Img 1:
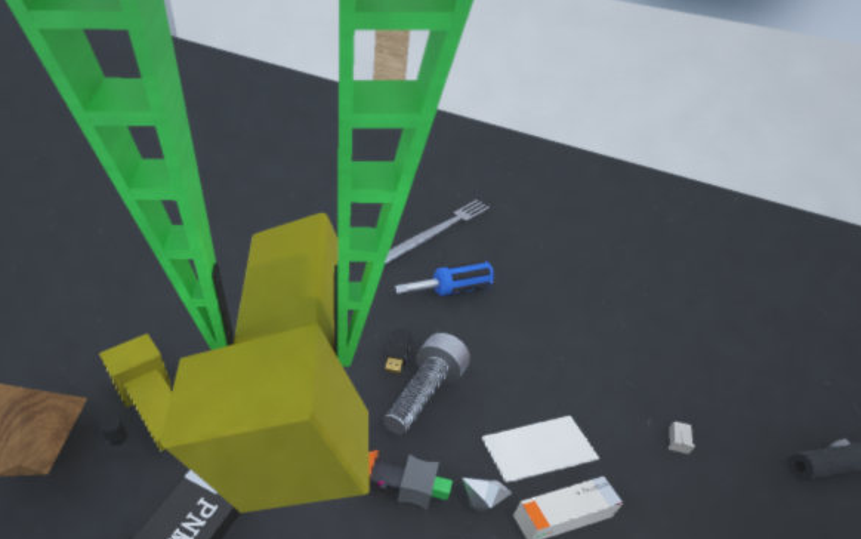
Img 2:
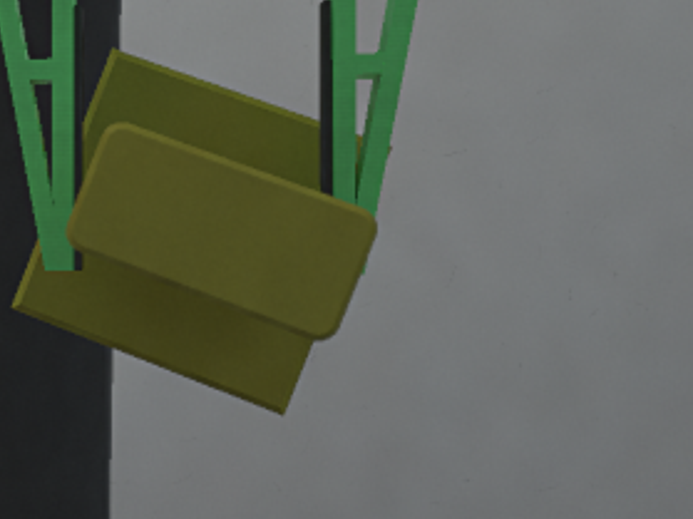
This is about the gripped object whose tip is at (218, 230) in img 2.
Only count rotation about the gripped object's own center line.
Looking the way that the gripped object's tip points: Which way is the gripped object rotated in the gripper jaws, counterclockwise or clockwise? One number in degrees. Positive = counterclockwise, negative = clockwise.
20.9

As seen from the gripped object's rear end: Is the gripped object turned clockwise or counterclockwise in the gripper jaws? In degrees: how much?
counterclockwise, 20.9°

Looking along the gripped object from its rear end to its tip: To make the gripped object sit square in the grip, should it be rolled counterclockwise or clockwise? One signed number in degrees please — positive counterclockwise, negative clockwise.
-20.9

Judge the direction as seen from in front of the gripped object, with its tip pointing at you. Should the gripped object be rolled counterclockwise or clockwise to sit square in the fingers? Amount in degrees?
counterclockwise, 20.9°
